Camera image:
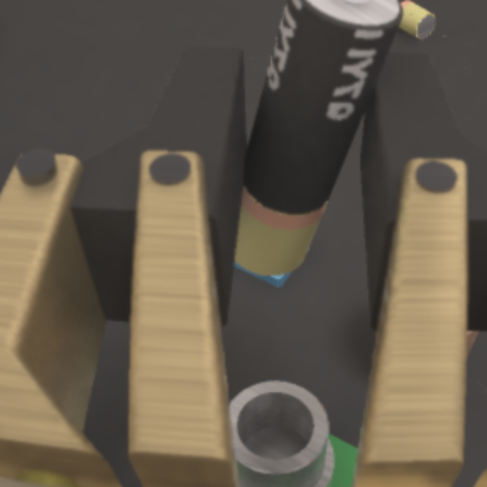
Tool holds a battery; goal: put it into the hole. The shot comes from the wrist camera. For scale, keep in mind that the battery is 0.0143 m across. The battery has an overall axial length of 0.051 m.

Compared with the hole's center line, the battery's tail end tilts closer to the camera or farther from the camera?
Closer

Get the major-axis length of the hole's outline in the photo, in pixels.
77 px

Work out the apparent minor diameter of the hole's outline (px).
67 px

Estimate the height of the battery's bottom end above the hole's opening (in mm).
41.4 mm

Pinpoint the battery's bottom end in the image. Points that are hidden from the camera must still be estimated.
x=265, y=242

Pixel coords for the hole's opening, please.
x=275, y=425

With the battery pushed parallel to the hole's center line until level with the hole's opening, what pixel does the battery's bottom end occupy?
x=269, y=368

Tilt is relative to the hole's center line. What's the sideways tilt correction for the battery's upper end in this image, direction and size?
Left, 13°

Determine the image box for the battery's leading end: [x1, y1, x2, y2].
[224, 210, 306, 277]

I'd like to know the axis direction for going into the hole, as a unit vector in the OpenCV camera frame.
[-0.04, 0.77, 0.64]

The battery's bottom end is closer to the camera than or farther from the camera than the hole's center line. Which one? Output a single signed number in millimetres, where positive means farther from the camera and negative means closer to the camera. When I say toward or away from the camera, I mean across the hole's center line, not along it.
13.9

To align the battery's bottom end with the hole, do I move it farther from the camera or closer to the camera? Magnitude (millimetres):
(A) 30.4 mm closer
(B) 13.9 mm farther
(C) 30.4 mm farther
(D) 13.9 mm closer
D

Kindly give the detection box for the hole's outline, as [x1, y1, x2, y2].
[236, 392, 313, 459]

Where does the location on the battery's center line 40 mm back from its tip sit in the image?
x=327, y=57

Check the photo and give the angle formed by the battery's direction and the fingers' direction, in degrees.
87°

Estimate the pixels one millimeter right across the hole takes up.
4.9
